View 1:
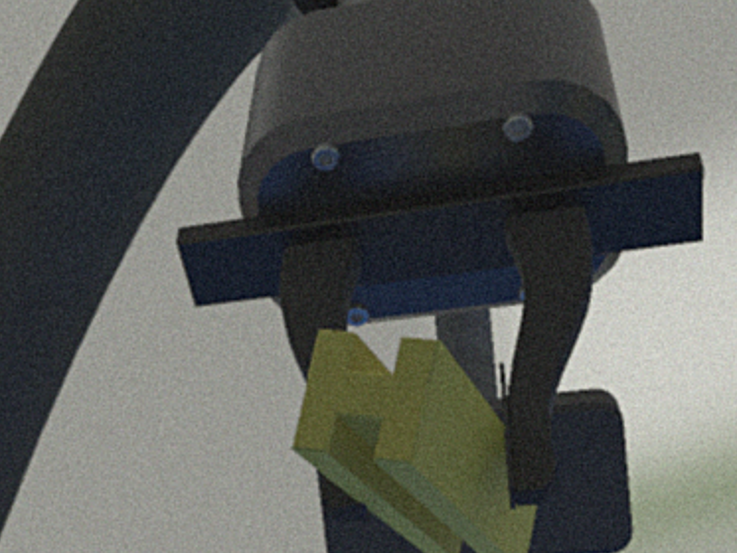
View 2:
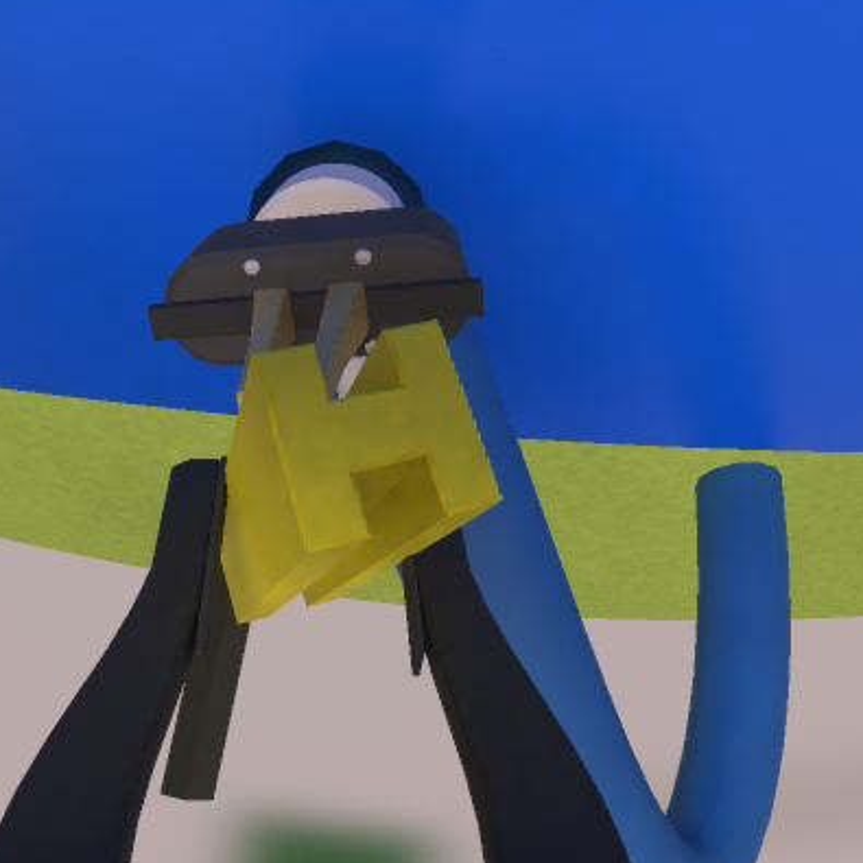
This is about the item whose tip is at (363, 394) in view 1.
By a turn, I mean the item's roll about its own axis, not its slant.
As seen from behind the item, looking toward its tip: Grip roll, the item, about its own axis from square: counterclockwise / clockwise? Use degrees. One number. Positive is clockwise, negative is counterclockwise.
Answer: -16
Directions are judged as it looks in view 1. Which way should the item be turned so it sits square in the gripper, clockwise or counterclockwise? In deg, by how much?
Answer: counterclockwise, 16°
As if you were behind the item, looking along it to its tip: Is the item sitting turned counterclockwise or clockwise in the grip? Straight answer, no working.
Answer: counterclockwise
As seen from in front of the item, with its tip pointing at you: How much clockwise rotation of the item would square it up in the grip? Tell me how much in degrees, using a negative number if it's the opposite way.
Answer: -16
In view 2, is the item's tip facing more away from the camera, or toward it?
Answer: away
